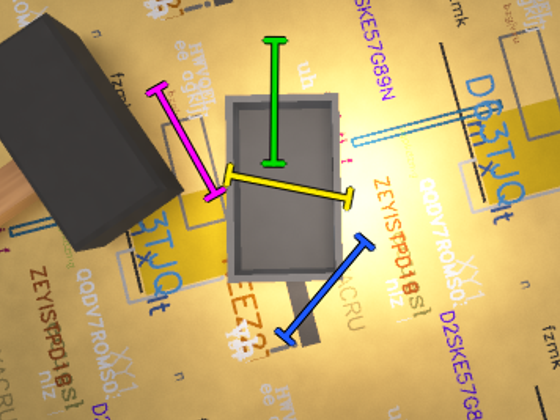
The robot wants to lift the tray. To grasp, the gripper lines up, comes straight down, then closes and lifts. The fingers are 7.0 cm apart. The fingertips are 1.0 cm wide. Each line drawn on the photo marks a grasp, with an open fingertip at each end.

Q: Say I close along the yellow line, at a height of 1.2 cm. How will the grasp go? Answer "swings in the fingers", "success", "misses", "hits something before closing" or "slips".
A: success
